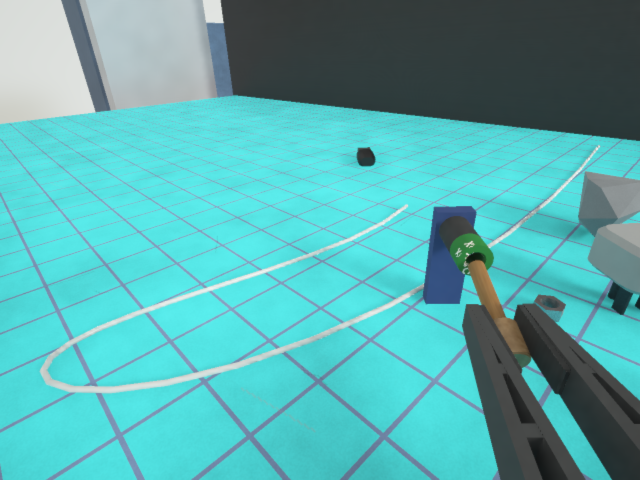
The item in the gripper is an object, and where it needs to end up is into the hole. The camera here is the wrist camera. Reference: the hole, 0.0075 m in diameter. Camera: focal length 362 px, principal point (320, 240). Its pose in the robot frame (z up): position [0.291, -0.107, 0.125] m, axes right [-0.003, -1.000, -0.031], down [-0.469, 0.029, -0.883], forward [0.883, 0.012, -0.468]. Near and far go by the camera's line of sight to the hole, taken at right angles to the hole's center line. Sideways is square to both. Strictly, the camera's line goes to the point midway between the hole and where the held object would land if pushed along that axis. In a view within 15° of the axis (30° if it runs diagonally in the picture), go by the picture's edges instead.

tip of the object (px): (475, 264)
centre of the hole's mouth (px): (475, 261)
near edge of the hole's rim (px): (471, 254)
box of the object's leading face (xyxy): [469, 260, 481, 268]
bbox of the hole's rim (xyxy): [466, 253, 484, 268]
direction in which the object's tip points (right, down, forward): [0.04, -0.66, 0.75]
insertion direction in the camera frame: [0.03, -0.47, 0.88]
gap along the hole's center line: 1 mm
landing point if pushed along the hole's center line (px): (474, 263)
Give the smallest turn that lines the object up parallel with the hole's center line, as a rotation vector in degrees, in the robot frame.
[0, 14, 1]
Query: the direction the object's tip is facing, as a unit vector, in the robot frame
[0.97, -0.05, 0.24]
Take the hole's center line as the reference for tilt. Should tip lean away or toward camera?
away
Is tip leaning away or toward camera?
toward
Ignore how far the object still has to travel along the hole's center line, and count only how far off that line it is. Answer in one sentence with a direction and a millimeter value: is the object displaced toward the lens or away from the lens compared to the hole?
It is displaced 1 mm away from the lens.
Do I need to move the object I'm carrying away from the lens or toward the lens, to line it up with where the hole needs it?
I need to move it toward the lens.
